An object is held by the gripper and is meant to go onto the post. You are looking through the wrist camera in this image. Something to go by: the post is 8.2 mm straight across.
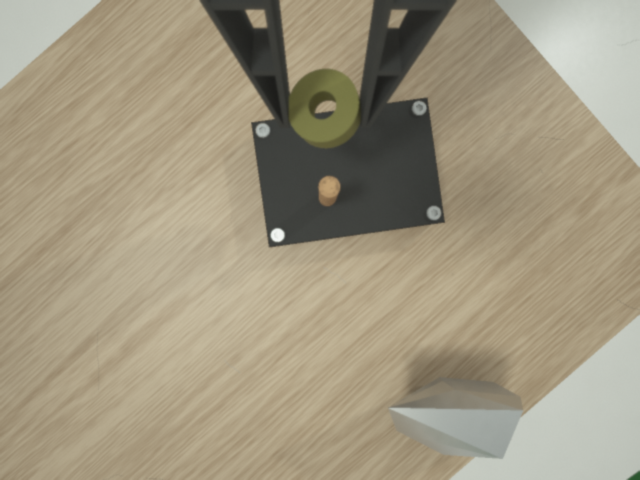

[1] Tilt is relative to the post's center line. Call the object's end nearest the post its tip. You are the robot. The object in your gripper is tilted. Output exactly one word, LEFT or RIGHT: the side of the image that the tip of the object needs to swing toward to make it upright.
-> LEFT

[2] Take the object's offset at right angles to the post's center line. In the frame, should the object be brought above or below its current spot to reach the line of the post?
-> Below

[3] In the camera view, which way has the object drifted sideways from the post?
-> To the left

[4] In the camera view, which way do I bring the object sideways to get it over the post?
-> To the right
